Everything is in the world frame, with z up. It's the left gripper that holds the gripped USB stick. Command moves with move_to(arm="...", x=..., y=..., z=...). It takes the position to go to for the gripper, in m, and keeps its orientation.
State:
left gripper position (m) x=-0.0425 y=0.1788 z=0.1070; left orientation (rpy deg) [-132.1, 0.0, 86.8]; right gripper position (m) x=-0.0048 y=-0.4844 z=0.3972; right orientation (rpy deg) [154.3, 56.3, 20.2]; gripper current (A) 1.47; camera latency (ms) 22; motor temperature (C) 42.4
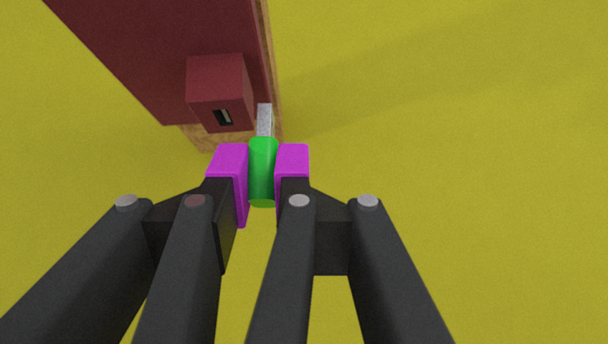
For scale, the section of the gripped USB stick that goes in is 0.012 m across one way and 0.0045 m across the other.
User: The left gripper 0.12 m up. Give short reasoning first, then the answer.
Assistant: Now at x=-0.0425 y=0.1788 z=0.1070
Move by x=0.0000 y=0.0000 z=0.1200
x: -0.0425 + 0.0000 = -0.0425
y: 0.1788 + 0.0000 = 0.1788
z: 0.1070 + 0.1200 = 0.2270
Final answer: move_to(arm="left", x=-0.0425, y=0.1788, z=0.2270)
